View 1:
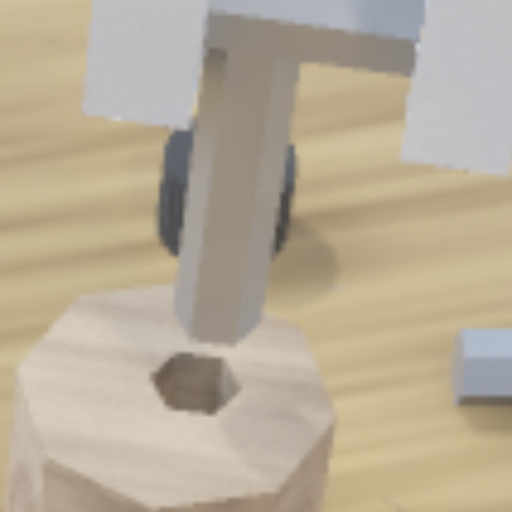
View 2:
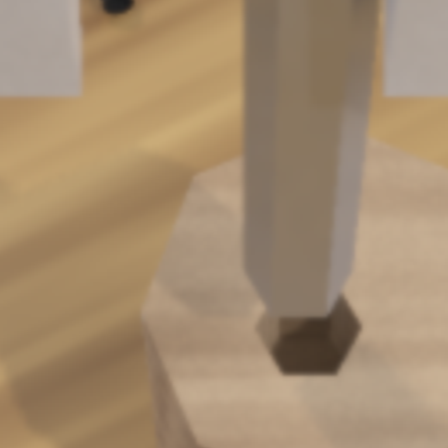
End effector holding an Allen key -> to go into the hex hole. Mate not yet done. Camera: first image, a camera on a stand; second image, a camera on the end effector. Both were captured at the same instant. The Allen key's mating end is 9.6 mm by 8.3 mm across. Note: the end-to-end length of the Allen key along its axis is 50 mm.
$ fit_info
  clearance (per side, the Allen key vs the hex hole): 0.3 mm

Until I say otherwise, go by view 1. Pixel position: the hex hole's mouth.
(195, 383)
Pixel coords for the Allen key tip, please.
(216, 319)
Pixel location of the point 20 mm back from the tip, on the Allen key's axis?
(234, 187)
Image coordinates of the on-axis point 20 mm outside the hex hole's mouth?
(213, 250)
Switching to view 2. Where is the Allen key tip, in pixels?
(298, 274)
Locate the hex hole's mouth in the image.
(308, 327)
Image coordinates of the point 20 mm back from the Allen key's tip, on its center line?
(305, 133)
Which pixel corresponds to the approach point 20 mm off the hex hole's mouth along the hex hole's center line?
(317, 214)
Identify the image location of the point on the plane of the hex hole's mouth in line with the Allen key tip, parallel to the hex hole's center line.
(294, 328)
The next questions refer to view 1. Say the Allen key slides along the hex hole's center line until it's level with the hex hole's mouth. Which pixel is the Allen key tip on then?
(207, 384)
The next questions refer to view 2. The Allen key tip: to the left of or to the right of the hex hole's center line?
left
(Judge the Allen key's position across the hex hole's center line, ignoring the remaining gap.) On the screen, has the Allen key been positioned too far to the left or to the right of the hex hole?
It has been positioned too far to the left.
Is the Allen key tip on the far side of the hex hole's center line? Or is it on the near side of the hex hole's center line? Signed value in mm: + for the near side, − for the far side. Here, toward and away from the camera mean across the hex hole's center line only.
+0.1
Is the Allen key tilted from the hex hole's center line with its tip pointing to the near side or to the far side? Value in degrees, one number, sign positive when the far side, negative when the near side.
-3
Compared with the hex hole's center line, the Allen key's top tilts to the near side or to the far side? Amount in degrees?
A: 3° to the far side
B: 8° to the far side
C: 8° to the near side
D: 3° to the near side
A
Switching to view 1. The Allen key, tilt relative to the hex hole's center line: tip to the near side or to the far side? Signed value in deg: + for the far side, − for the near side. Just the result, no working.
+3
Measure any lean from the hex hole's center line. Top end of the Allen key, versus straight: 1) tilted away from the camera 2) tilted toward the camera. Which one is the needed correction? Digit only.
1
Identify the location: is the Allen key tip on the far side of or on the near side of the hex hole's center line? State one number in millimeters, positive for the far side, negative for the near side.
0.0
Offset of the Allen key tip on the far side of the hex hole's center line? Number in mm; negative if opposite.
0.0
